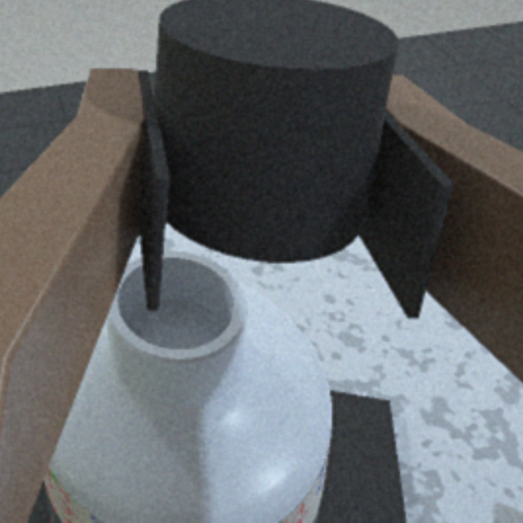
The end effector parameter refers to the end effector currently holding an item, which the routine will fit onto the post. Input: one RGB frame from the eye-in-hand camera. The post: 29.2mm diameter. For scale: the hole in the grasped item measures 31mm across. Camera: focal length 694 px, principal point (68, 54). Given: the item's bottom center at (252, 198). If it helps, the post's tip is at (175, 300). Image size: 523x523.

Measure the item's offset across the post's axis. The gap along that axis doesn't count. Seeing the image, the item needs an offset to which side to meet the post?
The left

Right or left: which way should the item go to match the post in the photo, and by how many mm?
Left, 13.6 mm

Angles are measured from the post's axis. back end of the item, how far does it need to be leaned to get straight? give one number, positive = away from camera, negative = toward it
-8°

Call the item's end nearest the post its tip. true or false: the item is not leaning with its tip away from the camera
true

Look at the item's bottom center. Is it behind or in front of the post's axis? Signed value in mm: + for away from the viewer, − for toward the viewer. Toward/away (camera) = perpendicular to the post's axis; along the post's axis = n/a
-10.3

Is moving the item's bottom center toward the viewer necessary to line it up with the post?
no

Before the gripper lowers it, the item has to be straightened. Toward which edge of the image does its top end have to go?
Left

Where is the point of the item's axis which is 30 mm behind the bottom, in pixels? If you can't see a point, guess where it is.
(273, 26)

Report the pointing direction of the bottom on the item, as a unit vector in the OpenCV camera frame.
[-0.01, 0.93, 0.36]

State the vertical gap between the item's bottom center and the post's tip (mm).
37.3 mm

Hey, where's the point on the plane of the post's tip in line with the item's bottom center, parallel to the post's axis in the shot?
(244, 349)
